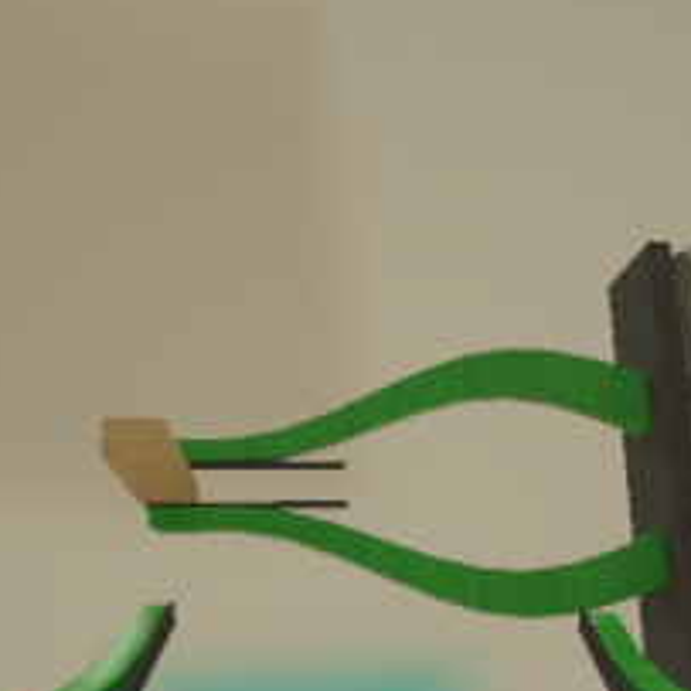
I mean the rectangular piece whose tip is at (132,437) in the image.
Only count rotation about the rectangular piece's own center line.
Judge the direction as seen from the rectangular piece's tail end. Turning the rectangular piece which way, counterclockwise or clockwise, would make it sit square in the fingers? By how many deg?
4° clockwise
